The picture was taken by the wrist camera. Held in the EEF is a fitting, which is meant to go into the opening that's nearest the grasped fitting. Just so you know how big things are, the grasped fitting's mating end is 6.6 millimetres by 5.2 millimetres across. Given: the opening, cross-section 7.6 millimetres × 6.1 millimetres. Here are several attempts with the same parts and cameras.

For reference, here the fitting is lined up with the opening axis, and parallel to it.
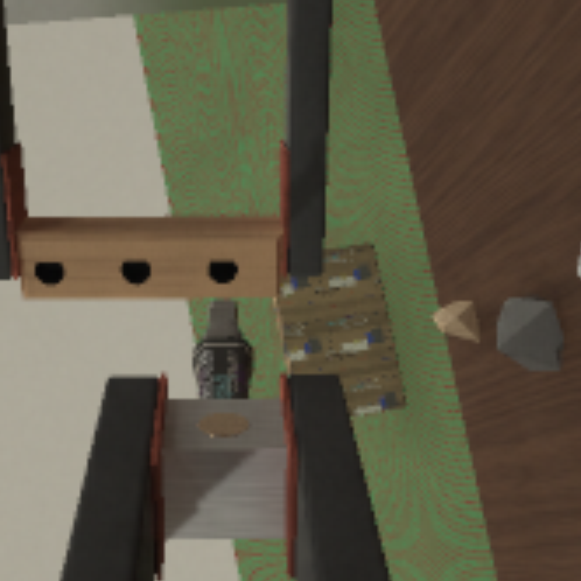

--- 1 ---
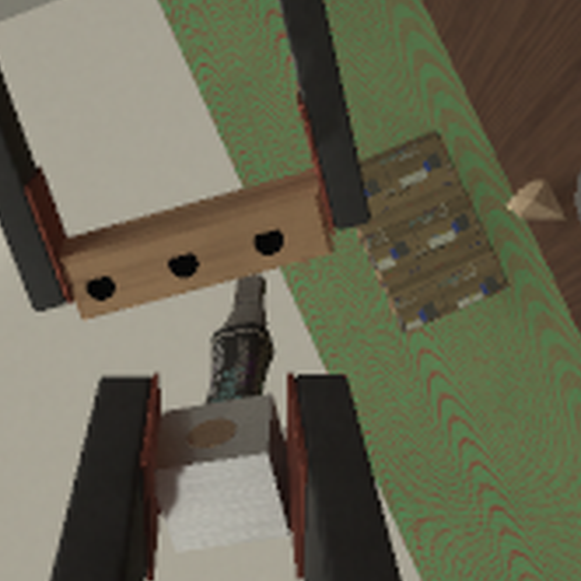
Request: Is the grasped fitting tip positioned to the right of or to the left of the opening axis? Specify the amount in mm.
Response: 5.2 mm left
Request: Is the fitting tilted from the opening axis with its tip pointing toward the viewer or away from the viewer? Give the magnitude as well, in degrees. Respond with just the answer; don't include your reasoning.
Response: 1° toward
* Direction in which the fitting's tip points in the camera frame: [0.08, -0.55, 0.83]
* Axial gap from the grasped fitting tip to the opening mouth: 22.0 mm

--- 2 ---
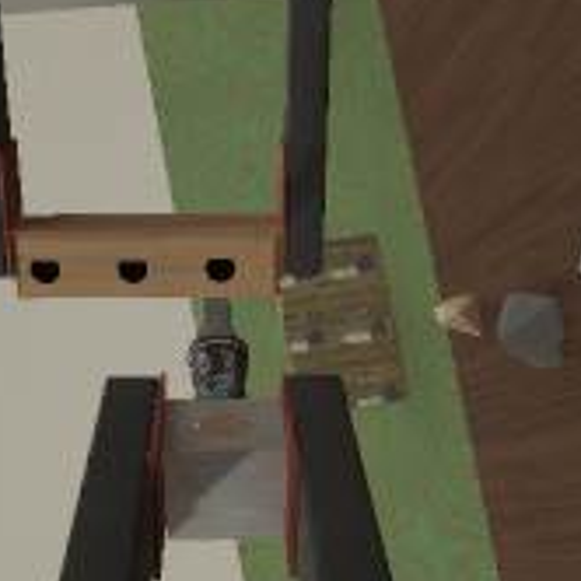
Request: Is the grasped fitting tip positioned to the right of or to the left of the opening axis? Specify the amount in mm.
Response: 1.1 mm left
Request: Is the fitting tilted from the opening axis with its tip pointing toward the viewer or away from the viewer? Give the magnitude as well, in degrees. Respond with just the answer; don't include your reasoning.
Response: 0°
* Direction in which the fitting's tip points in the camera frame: [-0.03, -0.47, 0.88]
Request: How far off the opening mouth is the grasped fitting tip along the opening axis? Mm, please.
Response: Can't tell exactly from this far: probably 2 to 28 mm. A closer look would help.

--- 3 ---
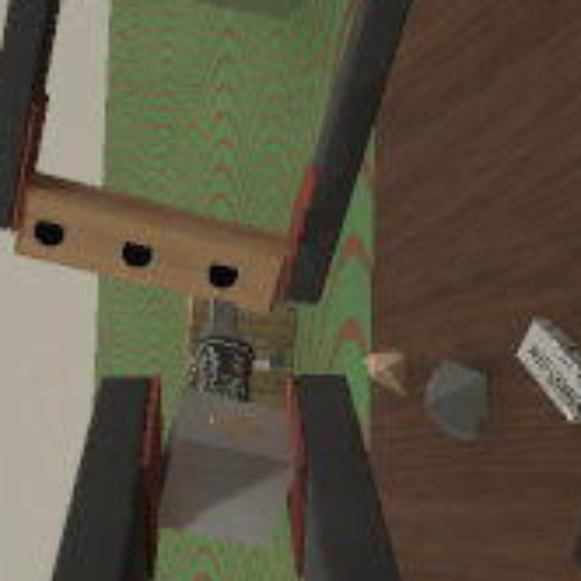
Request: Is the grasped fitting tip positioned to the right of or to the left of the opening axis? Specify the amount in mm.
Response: 0.1 mm left
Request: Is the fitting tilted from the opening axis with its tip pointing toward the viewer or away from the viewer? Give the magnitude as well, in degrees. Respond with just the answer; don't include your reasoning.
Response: 0°
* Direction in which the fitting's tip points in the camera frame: [-0.01, -0.46, 0.89]
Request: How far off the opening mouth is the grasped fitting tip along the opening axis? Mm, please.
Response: Can't tell exactly from this far: probably 1 to 28 mm. A closer look would help.

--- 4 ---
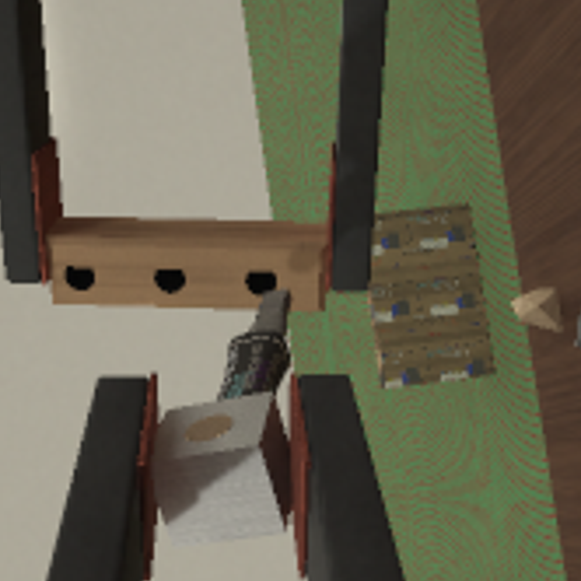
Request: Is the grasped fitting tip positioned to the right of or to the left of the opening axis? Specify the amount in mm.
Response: 4.4 mm right
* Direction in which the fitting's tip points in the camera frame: [0.17, -0.50, 0.85]
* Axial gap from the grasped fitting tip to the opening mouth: 8.9 mm

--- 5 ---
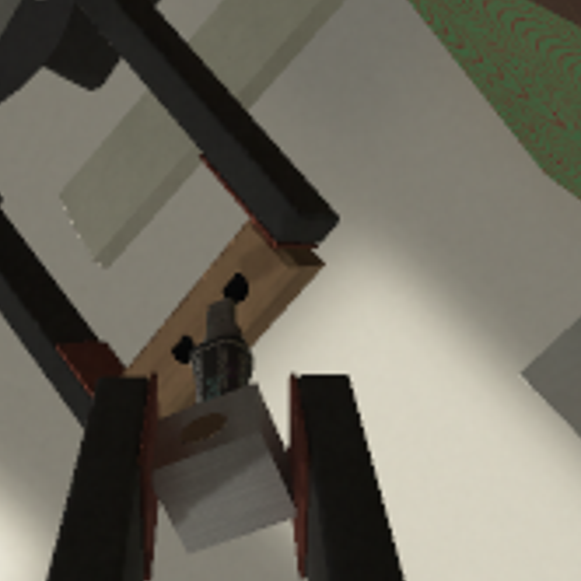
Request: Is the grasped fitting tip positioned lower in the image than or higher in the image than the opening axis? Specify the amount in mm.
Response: 3.5 mm lower
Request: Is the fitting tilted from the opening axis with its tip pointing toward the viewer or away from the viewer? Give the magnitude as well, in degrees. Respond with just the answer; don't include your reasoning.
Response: 28° away
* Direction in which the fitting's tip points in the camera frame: [-0.01, -0.46, 0.89]
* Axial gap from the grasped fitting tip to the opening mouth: 11.9 mm

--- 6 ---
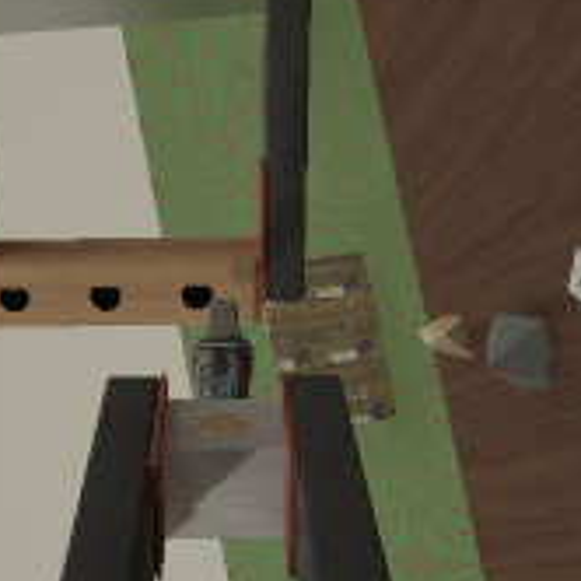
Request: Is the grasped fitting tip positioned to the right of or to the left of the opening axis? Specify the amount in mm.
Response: 6.0 mm right
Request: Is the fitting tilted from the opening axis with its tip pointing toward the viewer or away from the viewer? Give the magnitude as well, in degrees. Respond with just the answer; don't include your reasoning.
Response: 0°
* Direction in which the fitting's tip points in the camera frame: [-0.01, -0.46, 0.89]
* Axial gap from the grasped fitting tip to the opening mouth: 8.9 mm

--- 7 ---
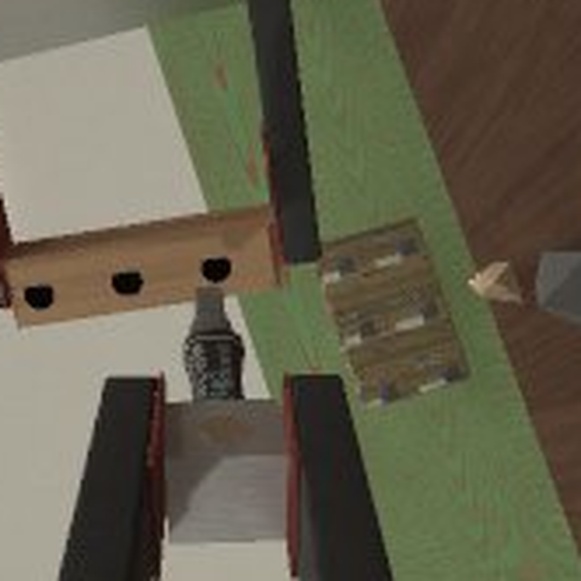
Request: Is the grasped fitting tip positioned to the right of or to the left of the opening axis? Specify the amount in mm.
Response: 1.8 mm left
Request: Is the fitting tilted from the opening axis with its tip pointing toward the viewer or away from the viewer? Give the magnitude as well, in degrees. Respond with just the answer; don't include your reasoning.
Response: 3° toward
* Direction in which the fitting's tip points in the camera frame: [-0.05, -0.51, 0.86]
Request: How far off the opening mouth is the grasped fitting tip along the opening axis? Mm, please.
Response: Can't tell exactly from this far: probably 0 to 20 mm. A closer look would help.
